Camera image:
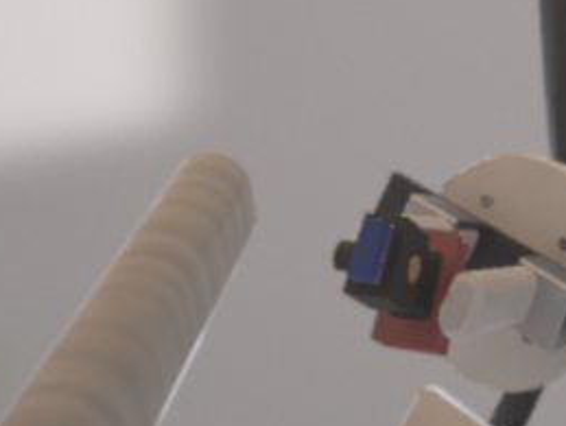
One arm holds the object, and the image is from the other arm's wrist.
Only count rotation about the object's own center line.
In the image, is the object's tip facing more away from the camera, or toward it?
toward

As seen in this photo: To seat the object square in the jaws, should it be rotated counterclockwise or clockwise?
clockwise

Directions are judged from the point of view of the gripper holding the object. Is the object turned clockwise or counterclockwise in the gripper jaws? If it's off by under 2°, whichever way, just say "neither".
clockwise

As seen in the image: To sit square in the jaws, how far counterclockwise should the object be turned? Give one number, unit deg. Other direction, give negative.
-21

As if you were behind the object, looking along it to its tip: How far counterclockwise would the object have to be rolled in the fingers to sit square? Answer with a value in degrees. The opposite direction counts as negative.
21
